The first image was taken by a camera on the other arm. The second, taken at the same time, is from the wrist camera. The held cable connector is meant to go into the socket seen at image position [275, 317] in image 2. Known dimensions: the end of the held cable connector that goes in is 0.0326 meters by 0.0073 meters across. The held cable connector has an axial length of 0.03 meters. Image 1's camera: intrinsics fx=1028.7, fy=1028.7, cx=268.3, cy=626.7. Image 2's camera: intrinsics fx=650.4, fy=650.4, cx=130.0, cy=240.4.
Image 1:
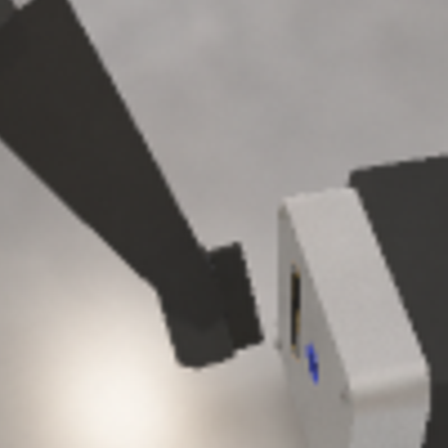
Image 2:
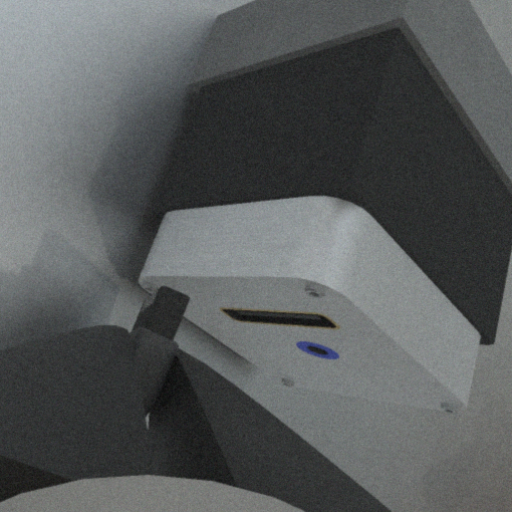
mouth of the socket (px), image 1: (295, 312)
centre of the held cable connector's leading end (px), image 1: (252, 292)
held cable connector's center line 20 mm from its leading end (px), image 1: (193, 310)
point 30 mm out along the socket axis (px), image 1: (199, 329)
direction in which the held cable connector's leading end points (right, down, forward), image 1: [0.95, -0.30, 0.05]
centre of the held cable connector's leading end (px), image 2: (165, 299)
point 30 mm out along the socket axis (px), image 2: (240, 428)
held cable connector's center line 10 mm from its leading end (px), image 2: (150, 335)
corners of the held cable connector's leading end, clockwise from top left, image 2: (143, 301), (162, 284), (192, 297), (167, 311)
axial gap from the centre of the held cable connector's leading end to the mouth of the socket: 7.9 mm
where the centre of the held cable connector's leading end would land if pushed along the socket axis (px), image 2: (175, 271)
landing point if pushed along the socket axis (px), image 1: (275, 288)
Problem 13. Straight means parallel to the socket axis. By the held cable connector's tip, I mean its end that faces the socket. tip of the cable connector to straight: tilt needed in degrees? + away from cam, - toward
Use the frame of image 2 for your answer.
+6°
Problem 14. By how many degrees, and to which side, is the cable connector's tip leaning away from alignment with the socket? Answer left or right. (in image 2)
2 degrees, right
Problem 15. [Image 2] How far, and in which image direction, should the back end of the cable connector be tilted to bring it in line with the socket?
2° to the right
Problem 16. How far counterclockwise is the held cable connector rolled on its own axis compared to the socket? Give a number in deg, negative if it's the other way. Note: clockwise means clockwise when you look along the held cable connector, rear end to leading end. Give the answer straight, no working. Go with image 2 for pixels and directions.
33
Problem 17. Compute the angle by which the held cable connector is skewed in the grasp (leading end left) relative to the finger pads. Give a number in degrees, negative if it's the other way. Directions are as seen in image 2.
-4
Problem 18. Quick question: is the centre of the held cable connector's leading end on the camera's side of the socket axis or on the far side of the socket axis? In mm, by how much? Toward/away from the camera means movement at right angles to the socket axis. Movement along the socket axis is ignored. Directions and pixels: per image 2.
8.0 mm to the camera's side
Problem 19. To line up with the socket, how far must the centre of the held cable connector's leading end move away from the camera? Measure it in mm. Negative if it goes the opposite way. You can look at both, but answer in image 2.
8.0
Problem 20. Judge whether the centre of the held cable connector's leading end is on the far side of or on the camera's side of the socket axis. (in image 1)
far side
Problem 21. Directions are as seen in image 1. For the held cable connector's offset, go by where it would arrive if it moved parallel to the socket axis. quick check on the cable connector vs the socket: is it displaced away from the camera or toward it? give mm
away from the camera, 27.9 mm
